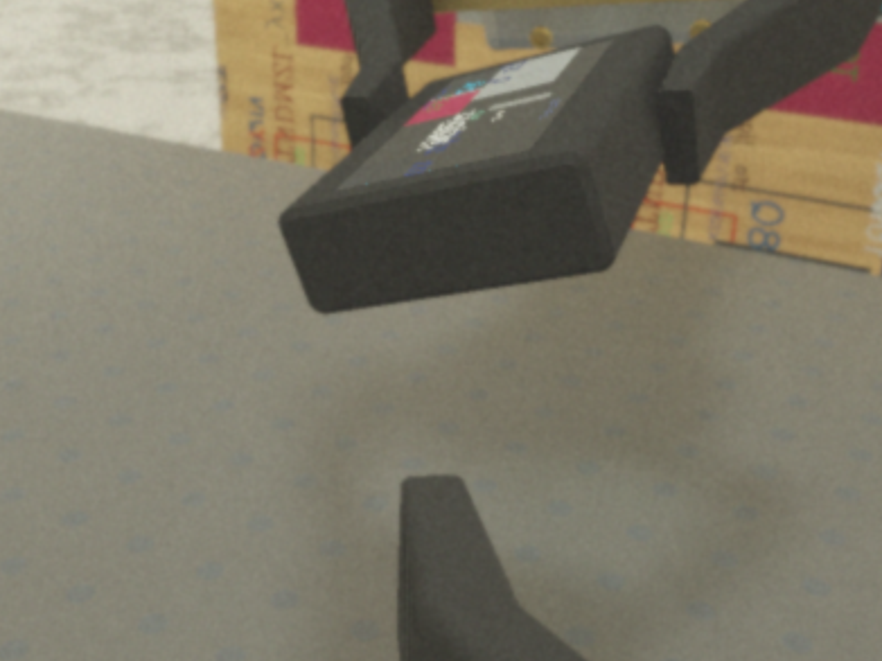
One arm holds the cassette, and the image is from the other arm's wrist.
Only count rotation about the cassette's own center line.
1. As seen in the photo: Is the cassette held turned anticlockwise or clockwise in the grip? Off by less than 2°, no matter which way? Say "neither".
anticlockwise

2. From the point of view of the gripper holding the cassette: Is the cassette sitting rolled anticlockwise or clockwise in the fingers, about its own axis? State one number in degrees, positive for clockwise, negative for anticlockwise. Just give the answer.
11
